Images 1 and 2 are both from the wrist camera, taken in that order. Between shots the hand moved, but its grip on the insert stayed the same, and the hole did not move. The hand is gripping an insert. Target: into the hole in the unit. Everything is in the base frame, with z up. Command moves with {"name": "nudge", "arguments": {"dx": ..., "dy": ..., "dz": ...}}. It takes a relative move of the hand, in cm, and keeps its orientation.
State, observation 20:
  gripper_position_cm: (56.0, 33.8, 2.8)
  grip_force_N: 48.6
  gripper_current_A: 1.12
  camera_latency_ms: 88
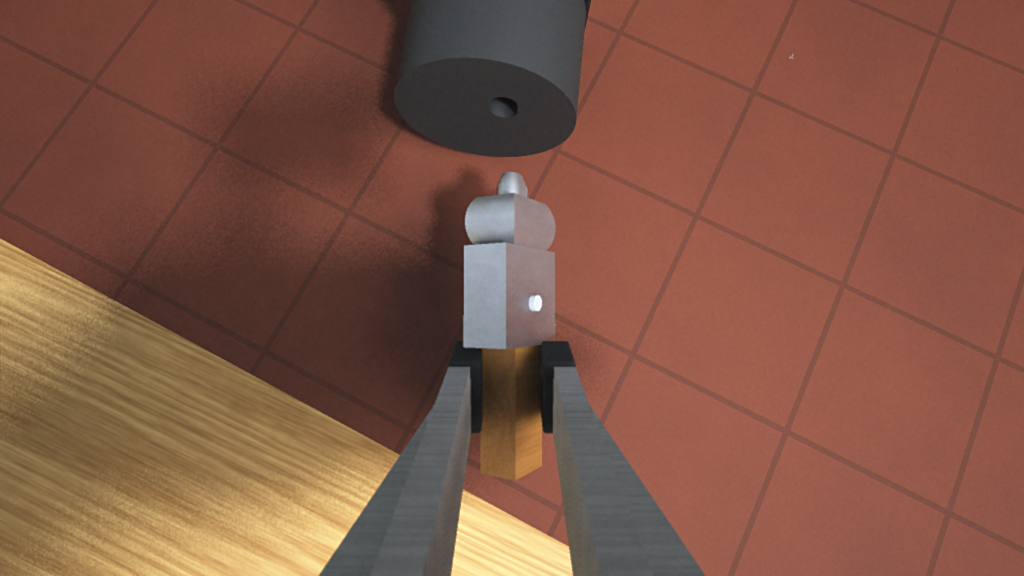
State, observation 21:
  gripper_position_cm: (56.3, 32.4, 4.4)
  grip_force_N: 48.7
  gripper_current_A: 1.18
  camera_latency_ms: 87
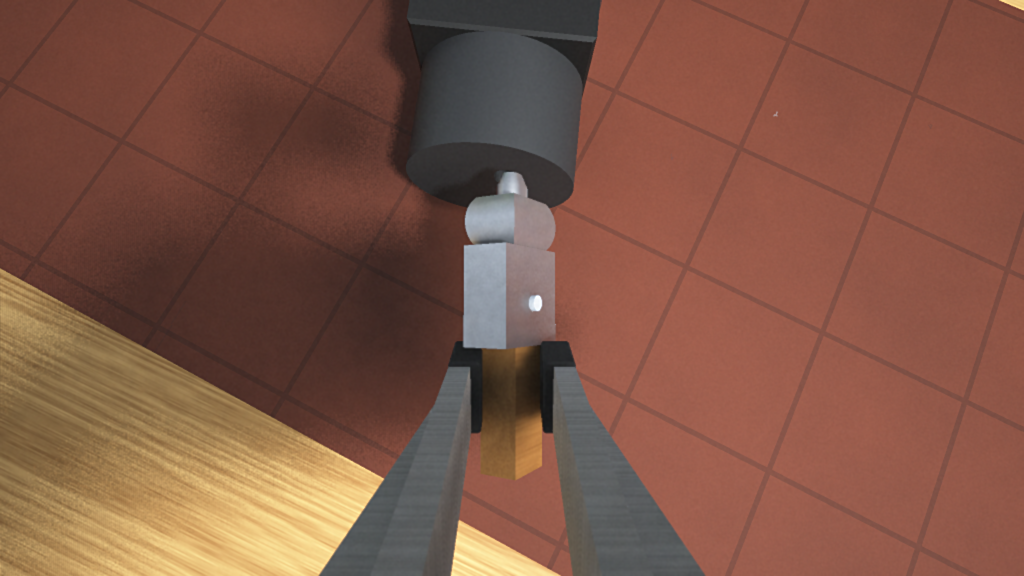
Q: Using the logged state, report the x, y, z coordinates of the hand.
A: (56.3, 32.4, 4.4)

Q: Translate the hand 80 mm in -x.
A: {"name": "nudge", "arguments": {"dx": -8.0, "dy": 0.0, "dz": 0.0}}

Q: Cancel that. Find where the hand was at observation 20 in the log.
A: (56.0, 33.8, 2.8)
